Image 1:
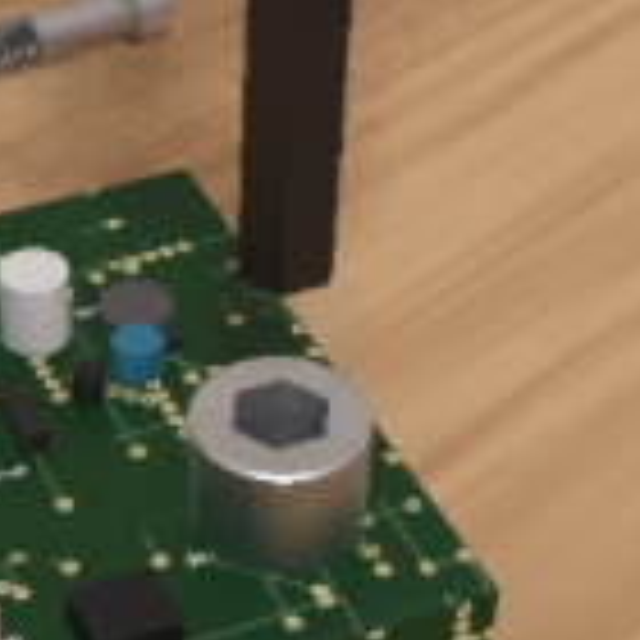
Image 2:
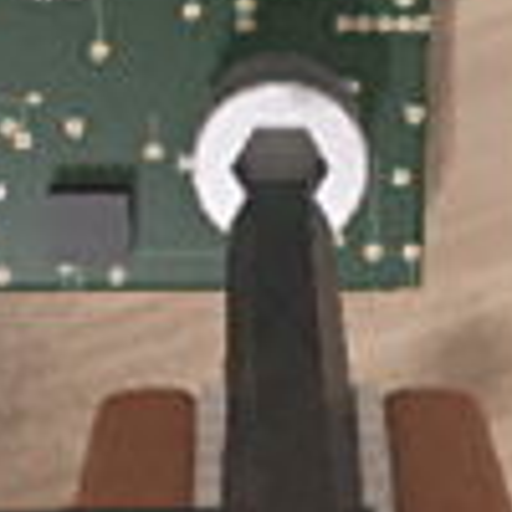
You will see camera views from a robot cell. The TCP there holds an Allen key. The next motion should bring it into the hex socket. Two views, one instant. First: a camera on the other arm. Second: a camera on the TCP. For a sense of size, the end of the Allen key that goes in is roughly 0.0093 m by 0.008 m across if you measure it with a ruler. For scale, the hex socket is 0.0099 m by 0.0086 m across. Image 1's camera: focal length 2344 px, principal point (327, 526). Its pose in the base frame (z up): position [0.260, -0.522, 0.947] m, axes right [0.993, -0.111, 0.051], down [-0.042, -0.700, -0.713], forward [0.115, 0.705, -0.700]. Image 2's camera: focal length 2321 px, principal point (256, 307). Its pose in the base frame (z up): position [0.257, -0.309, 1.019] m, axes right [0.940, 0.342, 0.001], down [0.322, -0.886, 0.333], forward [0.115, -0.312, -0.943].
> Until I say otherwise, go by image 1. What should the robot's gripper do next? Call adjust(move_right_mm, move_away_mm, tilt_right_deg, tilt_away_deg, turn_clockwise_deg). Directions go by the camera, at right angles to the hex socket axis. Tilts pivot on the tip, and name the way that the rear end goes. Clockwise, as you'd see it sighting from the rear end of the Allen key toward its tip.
adjust(0.2, 0.1, 0, 0, 0)
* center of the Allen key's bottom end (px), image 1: (285, 268)
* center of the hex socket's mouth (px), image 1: (280, 414)
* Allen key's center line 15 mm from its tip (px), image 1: (293, 121)
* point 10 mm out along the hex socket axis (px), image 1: (284, 328)
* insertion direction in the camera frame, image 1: [-0.05, 0.71, 0.70]
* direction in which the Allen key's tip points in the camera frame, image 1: [-0.05, 0.71, 0.70]
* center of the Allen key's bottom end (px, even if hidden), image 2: (279, 222)
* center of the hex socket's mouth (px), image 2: (280, 169)
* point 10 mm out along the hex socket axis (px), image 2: (281, 199)
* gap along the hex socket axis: 17 mm
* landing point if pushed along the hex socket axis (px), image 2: (277, 169)
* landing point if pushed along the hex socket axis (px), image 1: (278, 415)
